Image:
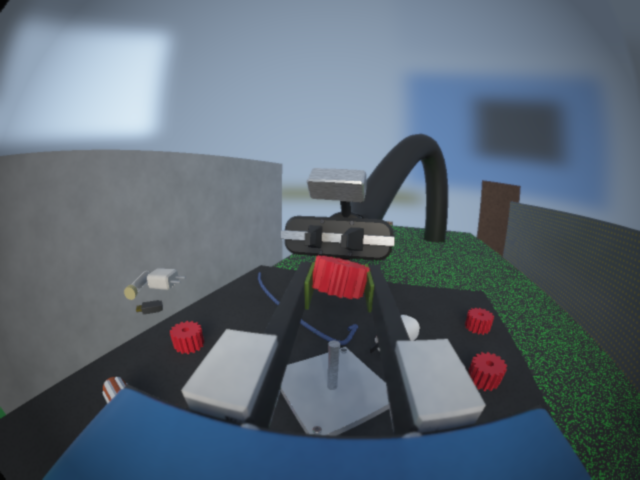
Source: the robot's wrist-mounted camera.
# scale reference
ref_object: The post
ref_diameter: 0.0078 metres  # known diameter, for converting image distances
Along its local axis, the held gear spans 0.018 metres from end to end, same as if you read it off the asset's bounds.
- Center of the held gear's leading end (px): [336, 289]
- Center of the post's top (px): [334, 343]
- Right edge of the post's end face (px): [339, 344]
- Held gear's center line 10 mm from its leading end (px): [340, 274]
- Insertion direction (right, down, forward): [-0.03, 0.97, 0.23]
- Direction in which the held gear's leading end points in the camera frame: [-0.22, 0.97, 0.04]
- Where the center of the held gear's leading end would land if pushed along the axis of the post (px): [334, 340]
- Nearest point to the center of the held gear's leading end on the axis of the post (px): [336, 292]

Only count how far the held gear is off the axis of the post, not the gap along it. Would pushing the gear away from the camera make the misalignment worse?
Yes

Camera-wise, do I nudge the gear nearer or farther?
nearer

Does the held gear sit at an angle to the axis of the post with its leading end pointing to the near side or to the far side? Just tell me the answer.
Near side

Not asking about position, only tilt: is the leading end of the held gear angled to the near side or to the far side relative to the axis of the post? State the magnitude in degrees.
11° to the near side

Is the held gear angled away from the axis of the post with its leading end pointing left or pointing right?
Left

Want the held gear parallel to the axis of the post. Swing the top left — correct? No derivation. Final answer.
Yes
